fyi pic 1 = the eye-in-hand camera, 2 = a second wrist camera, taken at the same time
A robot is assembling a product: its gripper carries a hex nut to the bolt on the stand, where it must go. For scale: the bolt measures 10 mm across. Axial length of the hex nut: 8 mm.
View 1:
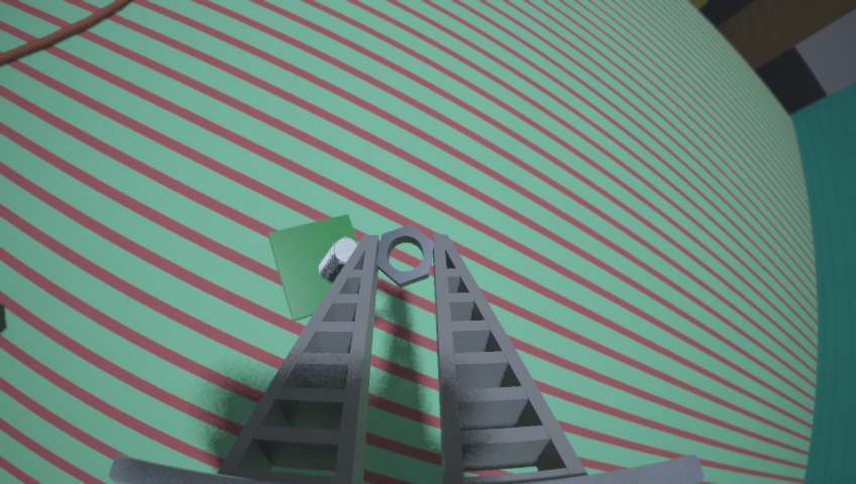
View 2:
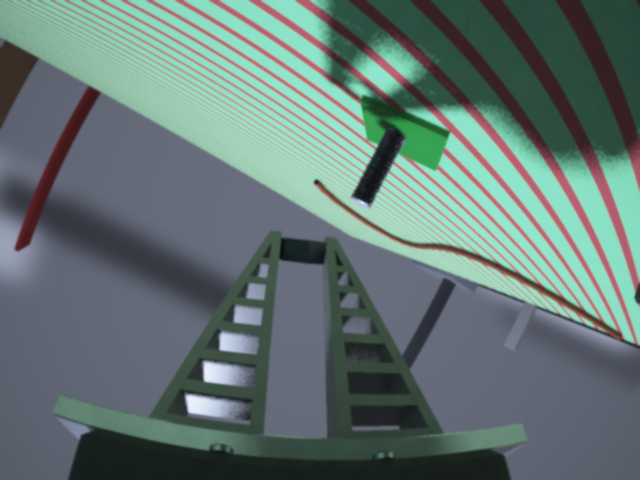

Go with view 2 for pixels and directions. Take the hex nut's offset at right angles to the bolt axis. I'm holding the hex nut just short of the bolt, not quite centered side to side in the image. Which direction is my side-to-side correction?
Rightward.
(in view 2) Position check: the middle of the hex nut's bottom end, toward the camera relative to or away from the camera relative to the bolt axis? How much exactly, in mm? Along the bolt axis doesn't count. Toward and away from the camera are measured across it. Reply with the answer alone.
Toward, 9.3 mm
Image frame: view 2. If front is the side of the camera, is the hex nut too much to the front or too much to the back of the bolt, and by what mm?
Too much to the front, 9.3 mm.
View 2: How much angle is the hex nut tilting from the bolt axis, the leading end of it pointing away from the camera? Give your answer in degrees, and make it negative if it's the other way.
-1
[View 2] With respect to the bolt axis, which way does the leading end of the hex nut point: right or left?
Left
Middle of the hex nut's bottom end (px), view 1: (406, 259)
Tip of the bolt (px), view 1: (346, 250)
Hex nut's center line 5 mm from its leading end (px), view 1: (405, 256)
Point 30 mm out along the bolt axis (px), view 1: (368, 226)
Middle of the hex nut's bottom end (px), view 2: (303, 239)
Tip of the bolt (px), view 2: (359, 203)
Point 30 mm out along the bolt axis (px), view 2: (325, 267)
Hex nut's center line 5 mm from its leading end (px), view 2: (302, 252)
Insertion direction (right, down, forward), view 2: [0.47, -0.88, 0.03]
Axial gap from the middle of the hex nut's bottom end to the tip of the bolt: 24.2 mm
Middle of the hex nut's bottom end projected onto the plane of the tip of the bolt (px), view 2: (333, 184)
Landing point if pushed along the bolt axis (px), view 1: (383, 274)
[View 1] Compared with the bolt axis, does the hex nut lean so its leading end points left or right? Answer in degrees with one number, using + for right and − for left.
22
